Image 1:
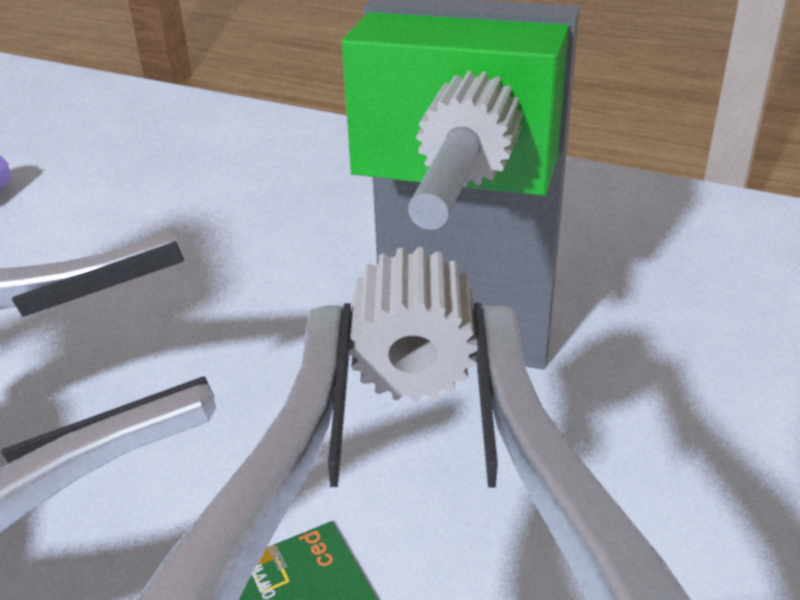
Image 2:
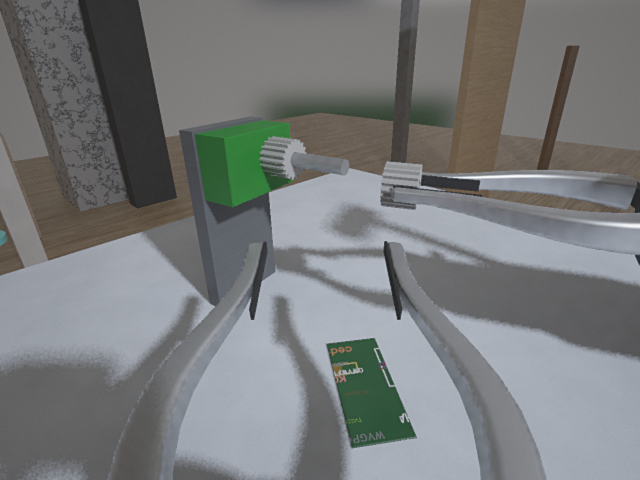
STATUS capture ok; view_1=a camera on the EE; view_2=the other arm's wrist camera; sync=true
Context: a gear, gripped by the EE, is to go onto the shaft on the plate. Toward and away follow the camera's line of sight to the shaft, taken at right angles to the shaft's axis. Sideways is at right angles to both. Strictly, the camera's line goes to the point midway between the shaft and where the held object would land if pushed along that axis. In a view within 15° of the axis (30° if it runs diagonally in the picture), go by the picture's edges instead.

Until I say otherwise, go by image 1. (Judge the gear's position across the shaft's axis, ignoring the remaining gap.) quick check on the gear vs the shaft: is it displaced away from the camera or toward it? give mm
away from the camera, 5 mm

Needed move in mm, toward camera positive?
5 mm

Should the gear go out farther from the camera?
No

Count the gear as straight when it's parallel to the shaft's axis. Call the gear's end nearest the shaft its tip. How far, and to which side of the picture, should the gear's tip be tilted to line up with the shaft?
14° to the right

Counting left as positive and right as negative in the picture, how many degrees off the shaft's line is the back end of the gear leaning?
-14°

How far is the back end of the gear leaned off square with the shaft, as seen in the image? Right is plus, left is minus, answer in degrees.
14°

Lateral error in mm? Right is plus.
5 mm

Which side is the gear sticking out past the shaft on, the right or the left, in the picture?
right

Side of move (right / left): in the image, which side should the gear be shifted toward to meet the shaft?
Left
